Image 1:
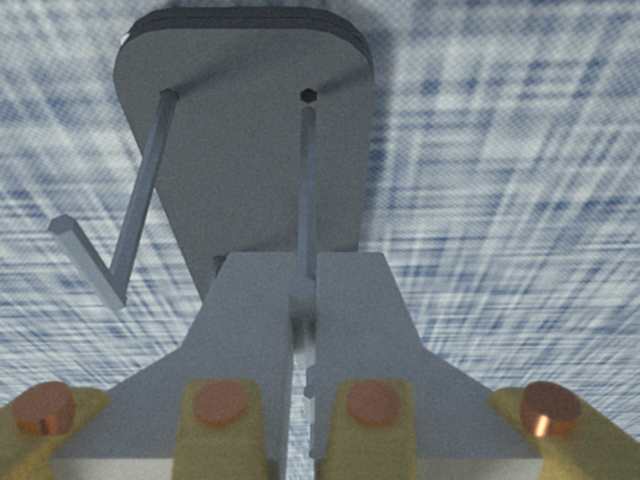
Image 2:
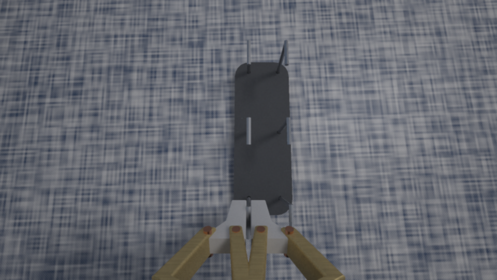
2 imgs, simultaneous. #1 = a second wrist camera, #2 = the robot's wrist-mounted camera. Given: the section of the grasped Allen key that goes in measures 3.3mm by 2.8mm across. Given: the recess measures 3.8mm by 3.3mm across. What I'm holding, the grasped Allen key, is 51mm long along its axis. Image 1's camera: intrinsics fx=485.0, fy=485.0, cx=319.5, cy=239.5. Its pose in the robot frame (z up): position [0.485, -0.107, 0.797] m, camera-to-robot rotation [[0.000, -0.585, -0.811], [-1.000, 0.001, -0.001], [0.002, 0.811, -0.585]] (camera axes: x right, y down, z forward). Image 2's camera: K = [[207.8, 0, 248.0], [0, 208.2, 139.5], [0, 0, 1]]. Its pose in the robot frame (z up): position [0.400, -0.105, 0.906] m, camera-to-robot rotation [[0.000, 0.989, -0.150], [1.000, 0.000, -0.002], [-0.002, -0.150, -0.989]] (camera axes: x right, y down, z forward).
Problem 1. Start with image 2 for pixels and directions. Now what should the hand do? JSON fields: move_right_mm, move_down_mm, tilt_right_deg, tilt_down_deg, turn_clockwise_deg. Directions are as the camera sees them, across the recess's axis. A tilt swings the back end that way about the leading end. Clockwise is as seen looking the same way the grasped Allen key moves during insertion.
{"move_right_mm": 0.0, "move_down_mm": 0.1, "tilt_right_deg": 0, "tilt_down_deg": 0, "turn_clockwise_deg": 0}
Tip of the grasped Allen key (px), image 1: (308, 111)
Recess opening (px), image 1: (308, 96)
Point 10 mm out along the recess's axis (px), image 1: (308, 129)
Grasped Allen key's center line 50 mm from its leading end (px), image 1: (305, 354)
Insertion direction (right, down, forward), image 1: [0.00, -0.81, 0.58]
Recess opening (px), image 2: (248, 198)
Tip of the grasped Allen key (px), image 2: (248, 198)
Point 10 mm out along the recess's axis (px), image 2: (248, 199)
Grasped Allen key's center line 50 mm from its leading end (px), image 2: (248, 209)
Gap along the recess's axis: 4.6 mm
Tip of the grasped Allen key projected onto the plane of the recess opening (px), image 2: (248, 198)
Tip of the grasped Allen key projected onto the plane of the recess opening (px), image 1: (308, 96)
